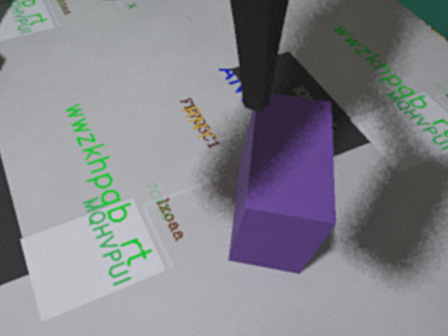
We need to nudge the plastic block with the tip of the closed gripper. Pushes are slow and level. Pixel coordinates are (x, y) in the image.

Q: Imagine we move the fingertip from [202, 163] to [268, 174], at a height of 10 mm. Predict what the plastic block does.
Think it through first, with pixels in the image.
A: In the image, it goes mostly right.
The center of mass is at [278, 183]. Projected to the push's height, it's at [271, 200].
The push's line passes above the center of mass.
Pushing right, above the center of mass, turns it clockwise.
Answer: It slides, and turns clockwise by about 25° (seen from above).
